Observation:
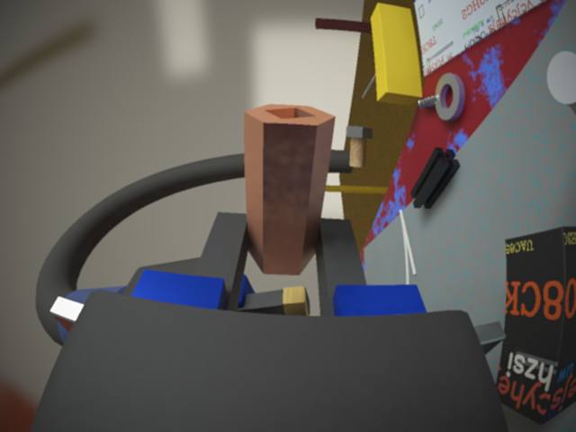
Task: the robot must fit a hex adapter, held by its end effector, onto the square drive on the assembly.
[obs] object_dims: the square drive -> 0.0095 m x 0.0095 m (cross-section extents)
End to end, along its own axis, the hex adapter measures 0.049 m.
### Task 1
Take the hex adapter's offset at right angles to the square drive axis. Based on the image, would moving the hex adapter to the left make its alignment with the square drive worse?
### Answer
Yes
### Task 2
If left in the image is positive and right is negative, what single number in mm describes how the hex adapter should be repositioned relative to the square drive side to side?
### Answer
-1.3 mm
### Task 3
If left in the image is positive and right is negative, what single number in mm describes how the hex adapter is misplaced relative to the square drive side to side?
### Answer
+1.3 mm
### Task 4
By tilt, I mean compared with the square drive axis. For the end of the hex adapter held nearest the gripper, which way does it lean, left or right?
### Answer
right
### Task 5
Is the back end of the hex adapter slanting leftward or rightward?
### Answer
It slants rightward.
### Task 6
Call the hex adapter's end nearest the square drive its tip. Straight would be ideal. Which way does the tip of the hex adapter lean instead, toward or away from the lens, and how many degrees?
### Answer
Away from the lens, 6°
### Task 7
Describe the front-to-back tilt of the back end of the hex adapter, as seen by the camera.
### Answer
Leaning toward the camera
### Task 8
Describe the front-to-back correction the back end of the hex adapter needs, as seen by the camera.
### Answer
Leaning away from the camera
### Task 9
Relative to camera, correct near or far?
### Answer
Far
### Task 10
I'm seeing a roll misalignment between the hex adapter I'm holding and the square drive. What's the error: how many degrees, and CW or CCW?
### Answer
31° CCW
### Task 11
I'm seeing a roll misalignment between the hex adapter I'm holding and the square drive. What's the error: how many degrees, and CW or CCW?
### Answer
31° CCW
